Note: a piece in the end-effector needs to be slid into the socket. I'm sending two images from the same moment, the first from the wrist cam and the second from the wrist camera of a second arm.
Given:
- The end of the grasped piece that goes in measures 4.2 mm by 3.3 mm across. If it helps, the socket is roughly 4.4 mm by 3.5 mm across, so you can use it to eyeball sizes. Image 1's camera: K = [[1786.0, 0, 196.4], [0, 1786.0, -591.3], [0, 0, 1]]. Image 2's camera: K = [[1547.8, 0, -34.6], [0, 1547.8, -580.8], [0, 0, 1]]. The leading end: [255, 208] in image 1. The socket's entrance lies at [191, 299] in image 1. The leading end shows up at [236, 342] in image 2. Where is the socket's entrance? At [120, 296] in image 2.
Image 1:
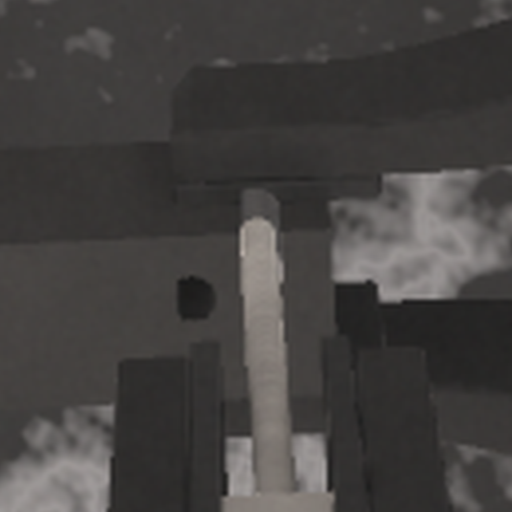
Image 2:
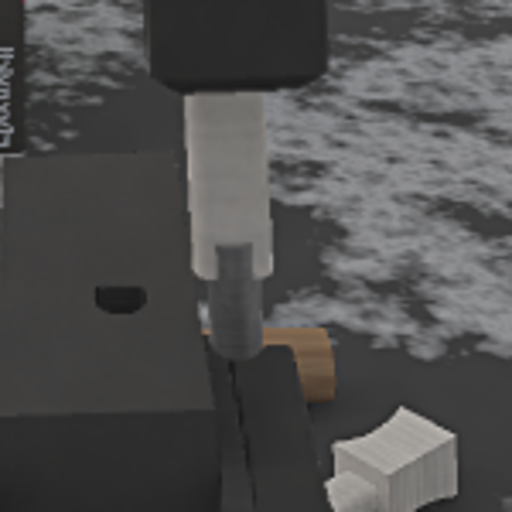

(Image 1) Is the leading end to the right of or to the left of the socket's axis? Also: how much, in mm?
6.0 mm right
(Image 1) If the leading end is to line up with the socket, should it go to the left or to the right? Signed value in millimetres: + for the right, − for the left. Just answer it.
-6.0
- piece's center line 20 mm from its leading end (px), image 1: [265, 354]
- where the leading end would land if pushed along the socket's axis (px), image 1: [255, 207]
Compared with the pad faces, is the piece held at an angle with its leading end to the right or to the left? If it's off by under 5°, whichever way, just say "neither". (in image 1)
neither
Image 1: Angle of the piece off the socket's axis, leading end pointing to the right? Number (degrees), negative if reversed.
-1
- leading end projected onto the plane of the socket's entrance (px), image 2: [236, 344]
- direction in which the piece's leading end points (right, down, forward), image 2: [0.07, 0.99, 0.11]
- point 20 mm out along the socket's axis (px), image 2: [106, 67]
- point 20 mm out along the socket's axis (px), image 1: [190, 456]
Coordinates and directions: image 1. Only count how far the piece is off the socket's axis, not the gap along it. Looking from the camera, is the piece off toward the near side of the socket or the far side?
Near side
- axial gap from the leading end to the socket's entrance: 0.2 mm
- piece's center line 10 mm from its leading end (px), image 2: [230, 224]
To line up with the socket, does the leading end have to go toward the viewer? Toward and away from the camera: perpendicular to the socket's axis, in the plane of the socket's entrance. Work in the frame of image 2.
no
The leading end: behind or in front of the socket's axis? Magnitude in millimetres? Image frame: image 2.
5.8 mm in front
